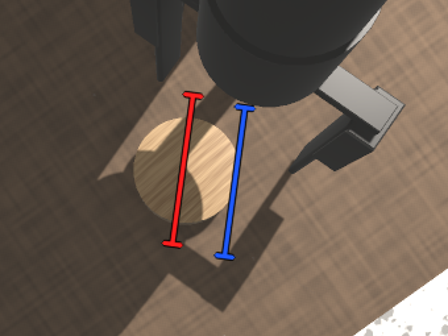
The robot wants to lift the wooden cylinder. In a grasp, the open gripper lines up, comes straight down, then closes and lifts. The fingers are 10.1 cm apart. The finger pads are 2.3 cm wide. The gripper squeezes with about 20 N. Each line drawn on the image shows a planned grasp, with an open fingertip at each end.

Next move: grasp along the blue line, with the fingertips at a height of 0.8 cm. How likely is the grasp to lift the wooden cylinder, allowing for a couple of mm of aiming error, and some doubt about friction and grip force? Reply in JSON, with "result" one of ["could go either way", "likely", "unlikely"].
{"result": "unlikely"}
